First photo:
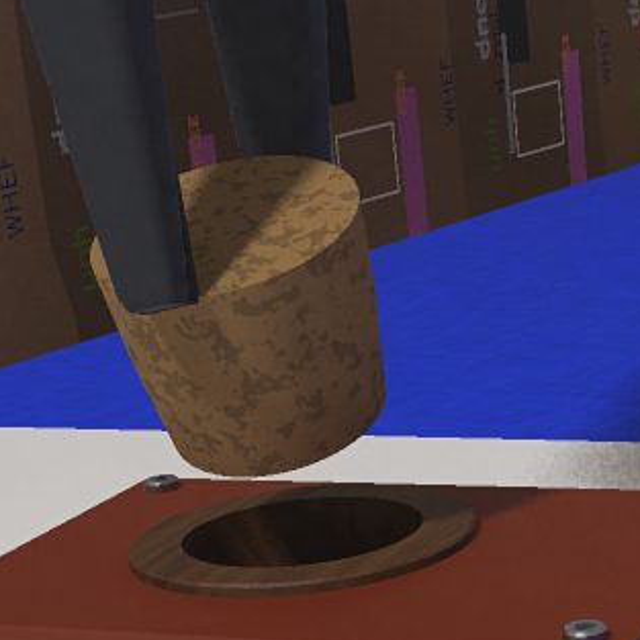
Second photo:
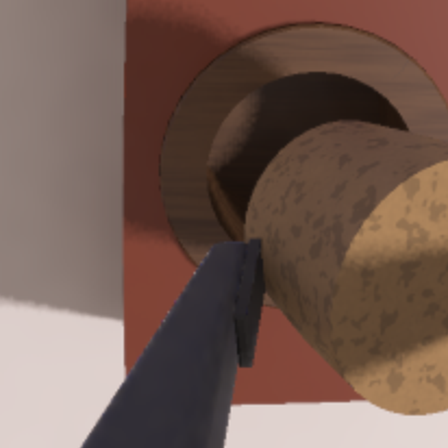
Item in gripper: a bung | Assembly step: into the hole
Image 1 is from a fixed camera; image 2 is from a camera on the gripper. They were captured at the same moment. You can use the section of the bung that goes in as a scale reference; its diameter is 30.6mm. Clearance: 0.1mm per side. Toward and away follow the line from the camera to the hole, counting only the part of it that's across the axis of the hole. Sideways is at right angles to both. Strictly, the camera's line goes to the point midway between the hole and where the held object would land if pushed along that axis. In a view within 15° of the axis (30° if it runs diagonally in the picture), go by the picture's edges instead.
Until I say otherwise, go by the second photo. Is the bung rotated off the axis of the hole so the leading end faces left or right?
Left

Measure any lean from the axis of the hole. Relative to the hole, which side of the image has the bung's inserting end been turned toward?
Left
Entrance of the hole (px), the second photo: (313, 174)
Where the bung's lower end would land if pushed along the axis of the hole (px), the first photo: (294, 532)
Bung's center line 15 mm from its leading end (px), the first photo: (248, 308)

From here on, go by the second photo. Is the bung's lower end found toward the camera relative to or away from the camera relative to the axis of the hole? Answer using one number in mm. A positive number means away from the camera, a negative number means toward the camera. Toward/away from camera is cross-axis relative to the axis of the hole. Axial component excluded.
1

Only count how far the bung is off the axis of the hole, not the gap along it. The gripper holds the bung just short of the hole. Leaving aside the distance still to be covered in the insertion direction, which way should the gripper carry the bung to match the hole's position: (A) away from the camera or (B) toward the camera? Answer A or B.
B
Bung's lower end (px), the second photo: (336, 219)
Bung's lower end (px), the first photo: (279, 412)
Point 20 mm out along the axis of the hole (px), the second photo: (336, 226)
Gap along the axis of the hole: 15 mm
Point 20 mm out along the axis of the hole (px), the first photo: (283, 375)
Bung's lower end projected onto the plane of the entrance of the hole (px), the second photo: (318, 179)

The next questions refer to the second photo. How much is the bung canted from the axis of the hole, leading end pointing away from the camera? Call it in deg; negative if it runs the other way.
-8

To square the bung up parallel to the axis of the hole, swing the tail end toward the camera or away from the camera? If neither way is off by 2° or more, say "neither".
Toward
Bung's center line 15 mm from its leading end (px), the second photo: (397, 257)
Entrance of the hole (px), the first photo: (302, 530)
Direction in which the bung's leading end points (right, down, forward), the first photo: [0.19, 0.74, 0.65]
